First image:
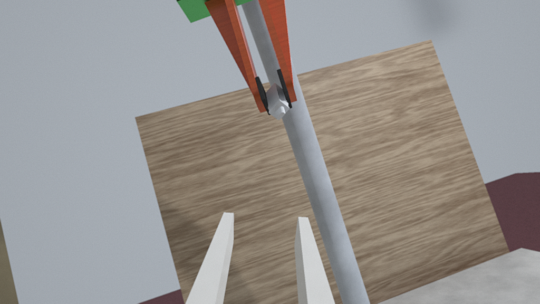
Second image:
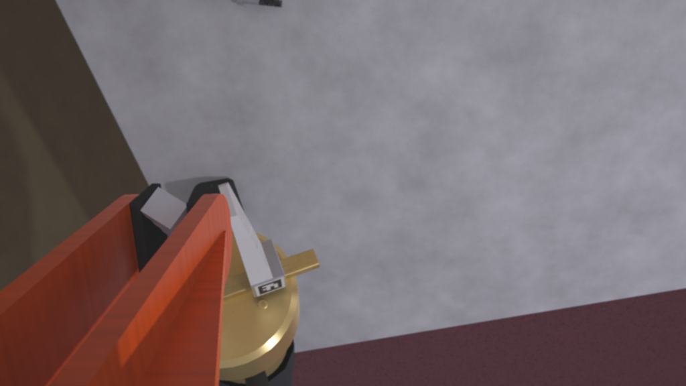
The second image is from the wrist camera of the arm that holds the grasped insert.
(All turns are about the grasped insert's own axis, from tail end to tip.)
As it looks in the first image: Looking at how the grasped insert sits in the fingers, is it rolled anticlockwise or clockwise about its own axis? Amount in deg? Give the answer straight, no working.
anticlockwise, 31.3 deg
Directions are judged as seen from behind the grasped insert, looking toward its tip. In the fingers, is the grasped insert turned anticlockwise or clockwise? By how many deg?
clockwise, 31.3 deg
